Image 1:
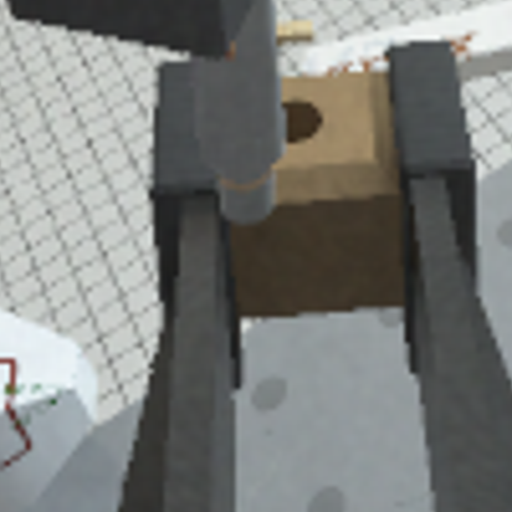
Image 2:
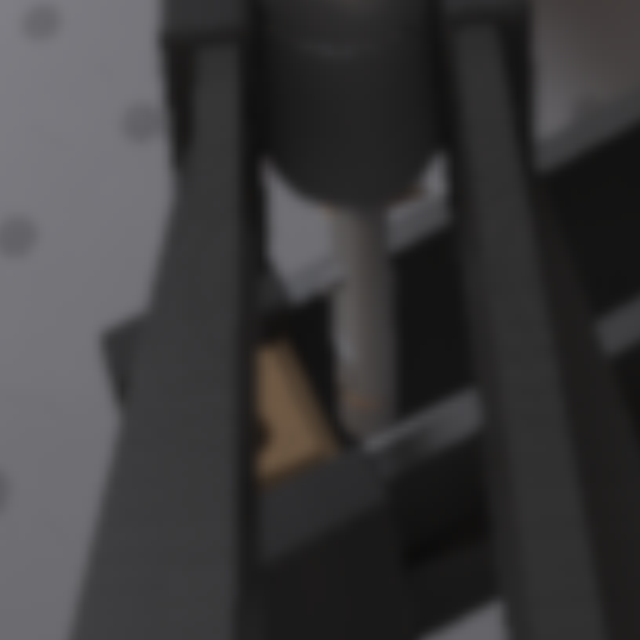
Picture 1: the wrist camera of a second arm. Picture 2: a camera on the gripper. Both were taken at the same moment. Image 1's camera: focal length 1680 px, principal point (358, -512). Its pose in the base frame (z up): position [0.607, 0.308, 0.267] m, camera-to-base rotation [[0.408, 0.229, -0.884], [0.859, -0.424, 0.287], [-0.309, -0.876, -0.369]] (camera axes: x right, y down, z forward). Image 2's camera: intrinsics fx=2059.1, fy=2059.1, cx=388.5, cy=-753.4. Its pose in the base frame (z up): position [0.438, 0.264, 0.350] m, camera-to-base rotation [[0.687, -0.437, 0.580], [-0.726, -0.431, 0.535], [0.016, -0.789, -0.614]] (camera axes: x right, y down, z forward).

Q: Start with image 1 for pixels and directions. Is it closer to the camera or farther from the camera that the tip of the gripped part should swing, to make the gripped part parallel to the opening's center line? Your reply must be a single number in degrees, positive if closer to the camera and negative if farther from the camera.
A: 0
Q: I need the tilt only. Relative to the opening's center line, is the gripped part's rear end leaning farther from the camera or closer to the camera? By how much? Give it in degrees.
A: 0°
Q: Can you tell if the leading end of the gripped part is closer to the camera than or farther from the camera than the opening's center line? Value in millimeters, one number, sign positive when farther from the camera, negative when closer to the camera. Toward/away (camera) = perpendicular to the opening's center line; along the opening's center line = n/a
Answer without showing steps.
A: -9.6
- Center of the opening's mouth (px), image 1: (294, 121)
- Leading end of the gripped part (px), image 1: (247, 202)
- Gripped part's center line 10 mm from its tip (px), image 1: (239, 112)
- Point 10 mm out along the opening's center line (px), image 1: (289, 35)
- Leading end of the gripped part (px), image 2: (369, 416)
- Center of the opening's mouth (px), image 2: (243, 435)
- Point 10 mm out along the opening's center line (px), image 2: (235, 348)
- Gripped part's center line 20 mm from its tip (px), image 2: (359, 236)
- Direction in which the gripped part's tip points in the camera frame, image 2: [0.04, 0.93, 0.37]
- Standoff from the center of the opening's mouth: 1.5 mm
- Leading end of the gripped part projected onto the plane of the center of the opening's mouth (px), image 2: (370, 428)
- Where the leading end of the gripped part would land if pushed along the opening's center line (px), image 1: (248, 215)
